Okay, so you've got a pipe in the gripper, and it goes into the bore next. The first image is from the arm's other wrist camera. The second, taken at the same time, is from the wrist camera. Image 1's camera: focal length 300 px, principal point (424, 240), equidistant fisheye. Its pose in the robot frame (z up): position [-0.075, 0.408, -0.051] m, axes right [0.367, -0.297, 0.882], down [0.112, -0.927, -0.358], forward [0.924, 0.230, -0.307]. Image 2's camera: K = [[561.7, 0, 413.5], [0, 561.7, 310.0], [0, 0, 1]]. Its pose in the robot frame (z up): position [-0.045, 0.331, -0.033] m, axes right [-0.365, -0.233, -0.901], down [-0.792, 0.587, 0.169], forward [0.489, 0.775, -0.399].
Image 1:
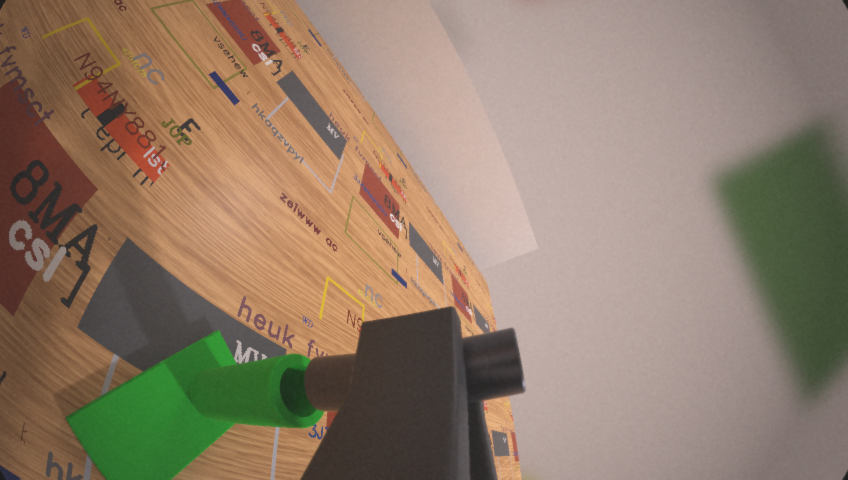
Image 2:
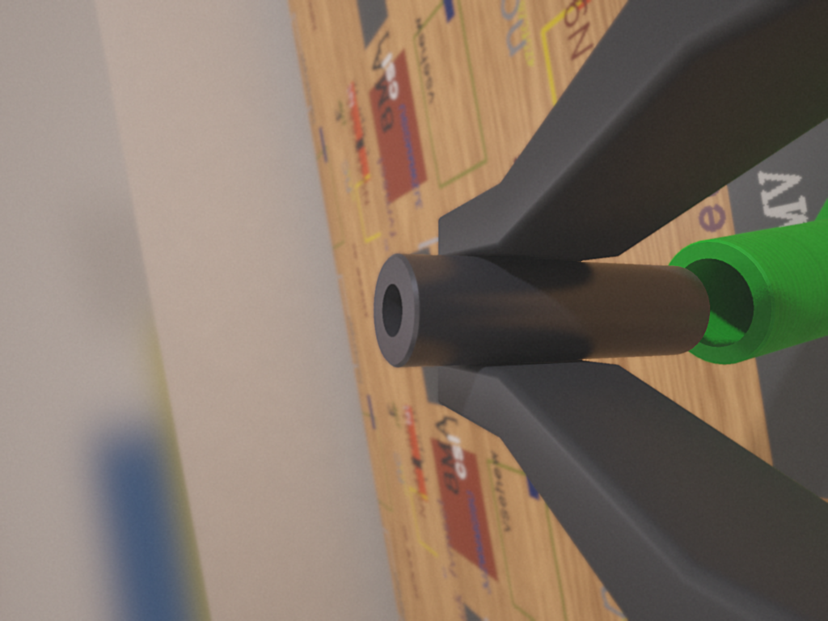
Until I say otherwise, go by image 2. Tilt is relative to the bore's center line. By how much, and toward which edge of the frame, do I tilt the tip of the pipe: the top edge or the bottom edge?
9° toward the top edge
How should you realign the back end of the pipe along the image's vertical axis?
Tilt it down
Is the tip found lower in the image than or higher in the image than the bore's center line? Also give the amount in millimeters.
0 mm
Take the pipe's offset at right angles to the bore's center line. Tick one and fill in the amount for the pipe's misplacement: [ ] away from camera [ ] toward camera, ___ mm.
Away from camera, 1 mm
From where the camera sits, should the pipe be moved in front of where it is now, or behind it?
in front
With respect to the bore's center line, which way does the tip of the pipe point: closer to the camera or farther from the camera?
farther
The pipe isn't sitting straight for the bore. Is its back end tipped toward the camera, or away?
Toward
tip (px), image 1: (321, 383)
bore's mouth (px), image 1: (301, 390)
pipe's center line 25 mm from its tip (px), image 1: (406, 378)
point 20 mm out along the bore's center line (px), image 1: (353, 384)
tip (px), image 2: (670, 310)
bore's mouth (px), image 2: (710, 303)
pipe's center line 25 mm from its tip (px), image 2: (553, 310)
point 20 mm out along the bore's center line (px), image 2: (625, 323)
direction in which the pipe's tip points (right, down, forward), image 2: [0.91, 0.00, 0.42]
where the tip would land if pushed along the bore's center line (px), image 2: (703, 302)
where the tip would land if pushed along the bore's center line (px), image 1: (302, 386)
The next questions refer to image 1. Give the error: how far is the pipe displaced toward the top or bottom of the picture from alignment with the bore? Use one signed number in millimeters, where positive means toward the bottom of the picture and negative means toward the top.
-1 mm
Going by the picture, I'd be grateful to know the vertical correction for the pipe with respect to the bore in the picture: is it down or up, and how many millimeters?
Down, 1 mm
